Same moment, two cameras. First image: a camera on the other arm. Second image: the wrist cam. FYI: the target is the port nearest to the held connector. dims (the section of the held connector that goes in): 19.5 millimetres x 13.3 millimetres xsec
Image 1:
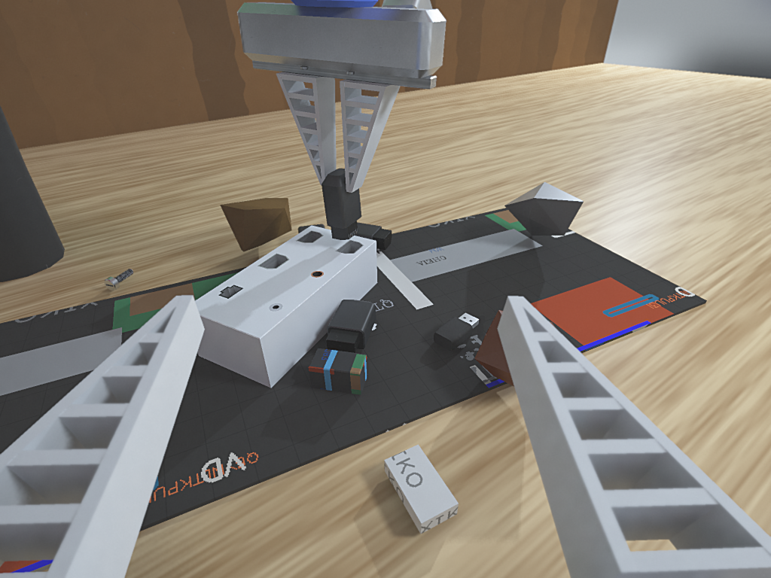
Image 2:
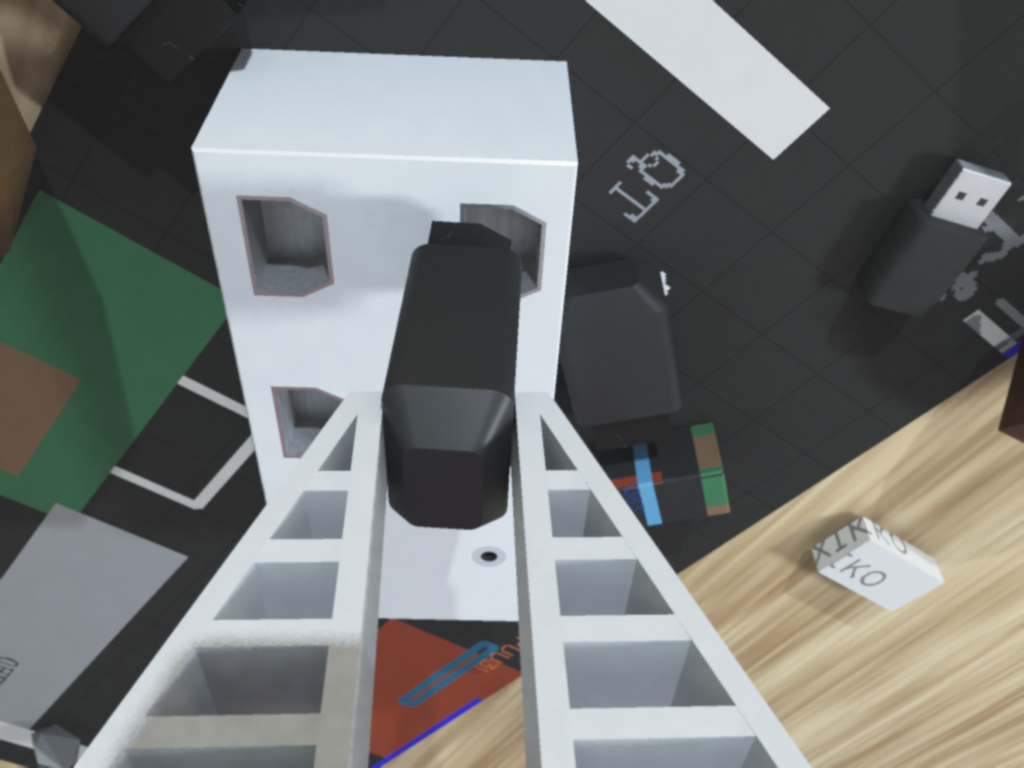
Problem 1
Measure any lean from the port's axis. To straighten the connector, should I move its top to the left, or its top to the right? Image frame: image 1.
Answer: Top to the right
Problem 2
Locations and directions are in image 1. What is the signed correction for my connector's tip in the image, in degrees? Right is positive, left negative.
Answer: -2°
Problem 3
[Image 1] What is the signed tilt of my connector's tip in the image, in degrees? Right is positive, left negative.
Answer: 2°
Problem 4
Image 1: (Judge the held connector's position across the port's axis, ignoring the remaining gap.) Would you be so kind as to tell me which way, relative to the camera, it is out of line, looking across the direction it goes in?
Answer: Away from the camera
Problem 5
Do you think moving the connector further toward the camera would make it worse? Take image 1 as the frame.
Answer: No
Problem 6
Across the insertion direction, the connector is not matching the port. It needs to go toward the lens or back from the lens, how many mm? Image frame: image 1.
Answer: Toward the lens, 5.2 mm.
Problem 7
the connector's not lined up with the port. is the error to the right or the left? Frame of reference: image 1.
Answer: to the left
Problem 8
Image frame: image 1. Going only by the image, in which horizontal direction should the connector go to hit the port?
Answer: Rightward
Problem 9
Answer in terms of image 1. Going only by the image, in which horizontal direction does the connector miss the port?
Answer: Leftward
